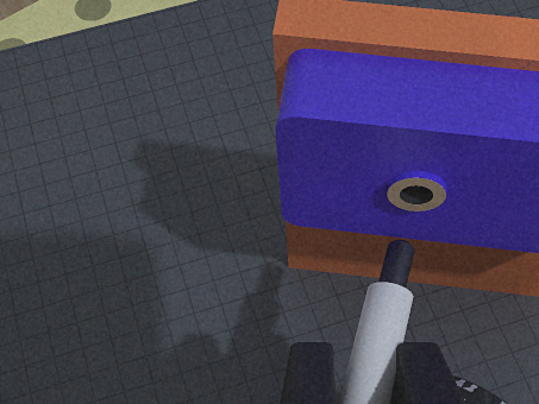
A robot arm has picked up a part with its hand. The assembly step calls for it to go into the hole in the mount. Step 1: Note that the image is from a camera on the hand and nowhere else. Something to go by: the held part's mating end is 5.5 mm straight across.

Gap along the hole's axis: 1.7 mm
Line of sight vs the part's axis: 60.0°
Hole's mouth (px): (416, 195)
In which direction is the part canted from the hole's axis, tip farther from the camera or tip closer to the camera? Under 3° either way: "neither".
neither
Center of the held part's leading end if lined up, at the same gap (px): (415, 203)
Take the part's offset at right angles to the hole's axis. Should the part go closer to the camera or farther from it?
Closer
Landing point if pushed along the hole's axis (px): (402, 237)
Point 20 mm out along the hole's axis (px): (408, 297)
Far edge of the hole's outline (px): (415, 204)
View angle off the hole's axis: 56.2°
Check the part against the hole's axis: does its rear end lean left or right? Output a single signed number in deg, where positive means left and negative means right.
7.5
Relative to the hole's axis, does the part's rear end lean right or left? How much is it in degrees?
Left, 7.5°
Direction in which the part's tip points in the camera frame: [0.26, -0.91, 0.32]
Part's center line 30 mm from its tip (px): (368, 384)
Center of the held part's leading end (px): (402, 244)
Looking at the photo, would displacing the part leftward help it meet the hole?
No
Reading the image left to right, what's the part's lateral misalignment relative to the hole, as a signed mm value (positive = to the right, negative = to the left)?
-1.9 mm
